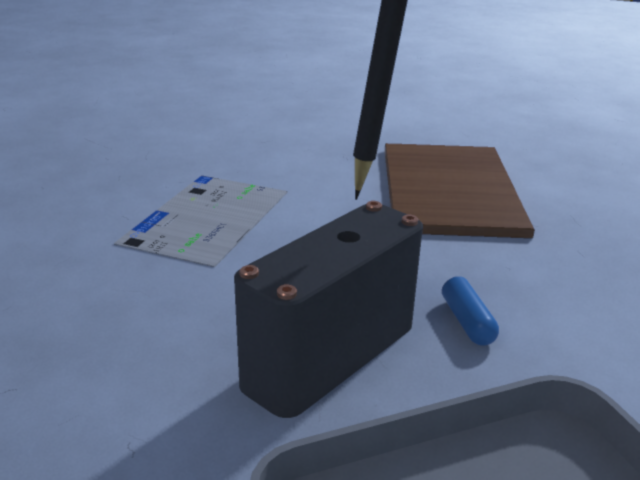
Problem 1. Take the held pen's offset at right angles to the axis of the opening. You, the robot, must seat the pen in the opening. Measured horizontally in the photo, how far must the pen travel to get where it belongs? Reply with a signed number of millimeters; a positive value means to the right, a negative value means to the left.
-1.9 mm
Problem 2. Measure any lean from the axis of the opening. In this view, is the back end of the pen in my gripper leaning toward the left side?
No
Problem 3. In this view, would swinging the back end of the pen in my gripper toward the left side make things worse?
No
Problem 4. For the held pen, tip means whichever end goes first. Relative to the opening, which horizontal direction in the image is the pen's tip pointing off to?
Left
